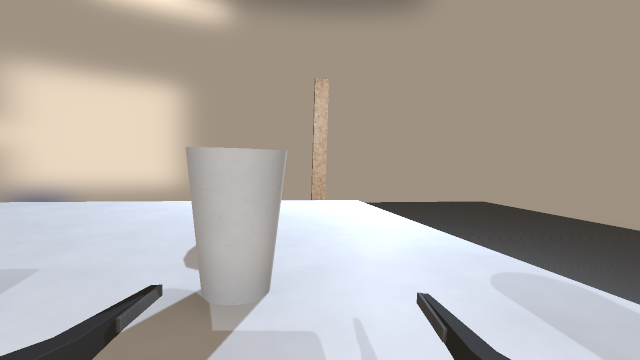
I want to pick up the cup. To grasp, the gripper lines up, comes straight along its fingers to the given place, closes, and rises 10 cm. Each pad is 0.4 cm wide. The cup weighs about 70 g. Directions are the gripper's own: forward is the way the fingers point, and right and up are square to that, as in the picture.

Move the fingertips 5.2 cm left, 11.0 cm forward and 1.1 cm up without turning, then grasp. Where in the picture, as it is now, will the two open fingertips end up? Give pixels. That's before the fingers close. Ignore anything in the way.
(168, 208) and (300, 212)

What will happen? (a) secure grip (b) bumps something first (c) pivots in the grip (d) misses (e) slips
a

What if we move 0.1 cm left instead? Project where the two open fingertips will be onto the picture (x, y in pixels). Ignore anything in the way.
(159, 289) and (412, 297)

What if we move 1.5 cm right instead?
(201, 290) and (455, 298)

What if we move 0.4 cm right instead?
(173, 289) and (427, 297)

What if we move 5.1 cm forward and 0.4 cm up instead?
(211, 242) and (387, 247)
